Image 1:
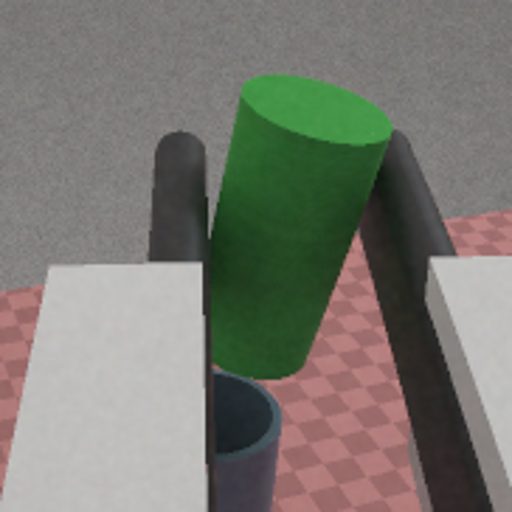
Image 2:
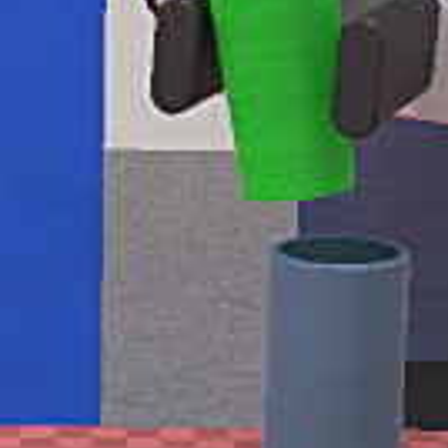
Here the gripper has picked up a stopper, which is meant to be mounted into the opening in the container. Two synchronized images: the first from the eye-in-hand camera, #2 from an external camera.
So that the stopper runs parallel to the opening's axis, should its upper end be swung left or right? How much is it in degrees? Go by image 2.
right, 9 deg
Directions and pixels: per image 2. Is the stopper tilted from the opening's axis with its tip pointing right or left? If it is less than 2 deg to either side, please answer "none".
right
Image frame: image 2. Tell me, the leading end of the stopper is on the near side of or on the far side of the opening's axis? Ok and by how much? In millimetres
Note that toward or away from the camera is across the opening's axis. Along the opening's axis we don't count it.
near side, 3.2 mm
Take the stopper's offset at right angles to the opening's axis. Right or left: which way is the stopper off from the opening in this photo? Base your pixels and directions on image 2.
It's off to the left.
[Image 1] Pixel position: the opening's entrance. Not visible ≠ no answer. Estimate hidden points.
(207, 411)
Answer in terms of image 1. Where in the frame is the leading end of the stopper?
(249, 342)
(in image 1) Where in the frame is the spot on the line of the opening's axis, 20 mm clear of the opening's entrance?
(213, 316)
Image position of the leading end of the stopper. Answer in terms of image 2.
(299, 192)
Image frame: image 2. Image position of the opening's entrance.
(339, 250)
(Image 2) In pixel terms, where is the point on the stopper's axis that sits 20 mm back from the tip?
(285, 85)
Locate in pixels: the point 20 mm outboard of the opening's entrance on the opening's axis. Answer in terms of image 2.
(343, 145)
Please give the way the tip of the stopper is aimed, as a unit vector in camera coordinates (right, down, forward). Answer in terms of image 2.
[0.15, 0.98, 0.15]
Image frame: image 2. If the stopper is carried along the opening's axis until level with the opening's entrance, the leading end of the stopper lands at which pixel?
(297, 252)
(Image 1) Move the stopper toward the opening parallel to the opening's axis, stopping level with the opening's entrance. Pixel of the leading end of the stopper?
(245, 395)
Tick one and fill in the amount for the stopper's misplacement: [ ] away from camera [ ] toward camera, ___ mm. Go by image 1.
Away from camera, 5.4 mm
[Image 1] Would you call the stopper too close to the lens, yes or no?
No
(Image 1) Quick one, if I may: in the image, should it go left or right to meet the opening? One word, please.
left
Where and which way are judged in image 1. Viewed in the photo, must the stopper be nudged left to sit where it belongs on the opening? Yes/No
Yes
